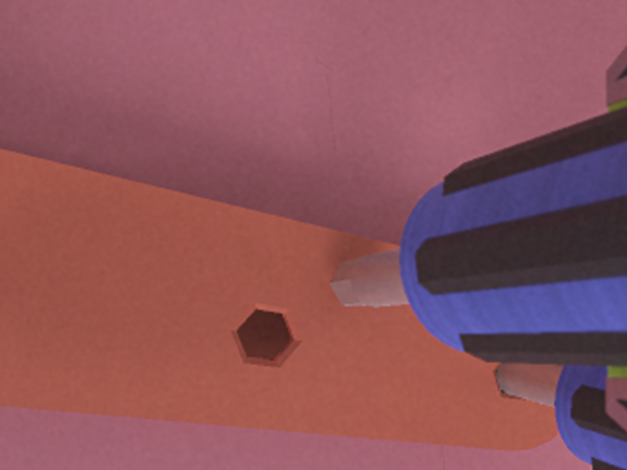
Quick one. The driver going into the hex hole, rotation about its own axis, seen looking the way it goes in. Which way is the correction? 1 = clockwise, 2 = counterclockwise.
1
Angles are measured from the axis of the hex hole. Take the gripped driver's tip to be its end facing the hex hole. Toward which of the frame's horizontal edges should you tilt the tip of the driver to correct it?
Toward the top edge
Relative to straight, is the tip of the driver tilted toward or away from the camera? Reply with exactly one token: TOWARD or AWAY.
TOWARD
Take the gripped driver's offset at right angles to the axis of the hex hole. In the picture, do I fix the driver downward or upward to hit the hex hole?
Fix it downward in the picture.
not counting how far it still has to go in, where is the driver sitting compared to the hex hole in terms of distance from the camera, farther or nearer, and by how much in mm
farther, 12.3 mm
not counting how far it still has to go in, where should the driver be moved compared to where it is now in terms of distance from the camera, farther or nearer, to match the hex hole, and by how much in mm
nearer, 12.3 mm
